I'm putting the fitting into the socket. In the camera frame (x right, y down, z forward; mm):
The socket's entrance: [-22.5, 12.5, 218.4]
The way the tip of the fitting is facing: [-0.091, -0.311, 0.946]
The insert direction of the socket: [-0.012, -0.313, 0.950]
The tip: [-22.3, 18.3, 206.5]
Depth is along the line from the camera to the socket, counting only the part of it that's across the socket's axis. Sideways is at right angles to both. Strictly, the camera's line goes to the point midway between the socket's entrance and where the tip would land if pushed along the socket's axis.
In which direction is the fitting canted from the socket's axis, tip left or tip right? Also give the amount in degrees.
Left, 4 deg

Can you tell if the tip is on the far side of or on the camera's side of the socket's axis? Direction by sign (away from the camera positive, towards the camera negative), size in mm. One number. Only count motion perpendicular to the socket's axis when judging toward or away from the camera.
1.7

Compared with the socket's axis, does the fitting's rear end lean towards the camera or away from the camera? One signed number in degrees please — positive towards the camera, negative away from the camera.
1
